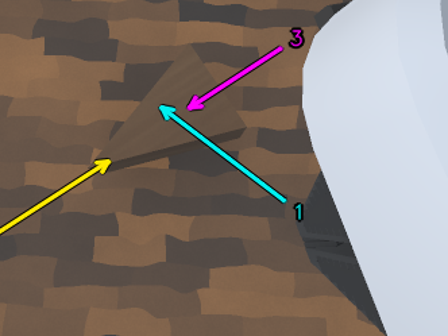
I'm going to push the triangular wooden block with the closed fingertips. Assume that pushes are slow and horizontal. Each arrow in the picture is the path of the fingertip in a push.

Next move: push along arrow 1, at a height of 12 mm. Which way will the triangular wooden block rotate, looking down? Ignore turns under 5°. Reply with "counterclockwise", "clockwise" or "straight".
counterclockwise
